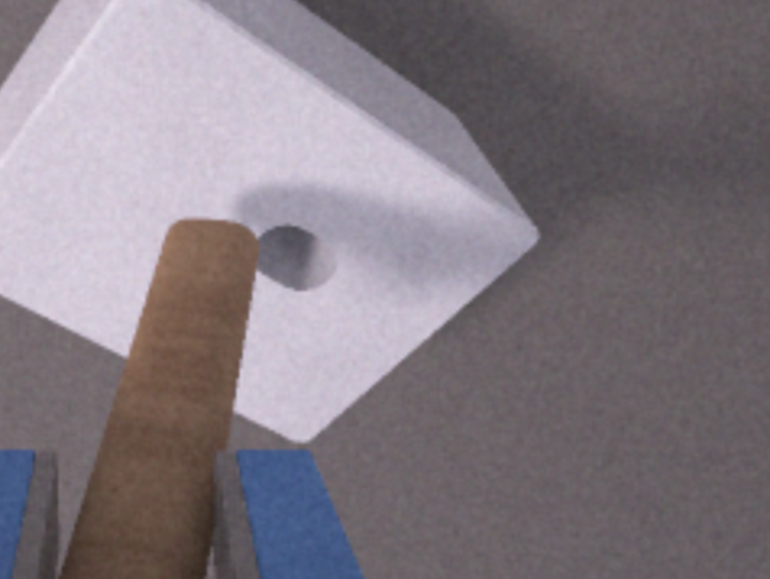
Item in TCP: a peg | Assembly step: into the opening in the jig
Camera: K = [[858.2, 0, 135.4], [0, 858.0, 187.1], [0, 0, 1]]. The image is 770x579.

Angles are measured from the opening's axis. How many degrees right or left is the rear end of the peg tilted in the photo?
14° left.
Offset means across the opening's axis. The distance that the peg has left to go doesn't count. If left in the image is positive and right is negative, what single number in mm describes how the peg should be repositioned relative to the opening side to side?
-12.9 mm
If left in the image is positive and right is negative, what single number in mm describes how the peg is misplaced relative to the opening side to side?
+12.9 mm
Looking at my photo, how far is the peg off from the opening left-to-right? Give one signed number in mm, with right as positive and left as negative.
-12.9 mm
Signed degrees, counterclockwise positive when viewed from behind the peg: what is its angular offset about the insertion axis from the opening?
+37
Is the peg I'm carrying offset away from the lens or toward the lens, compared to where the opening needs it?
It's offset toward the lens.
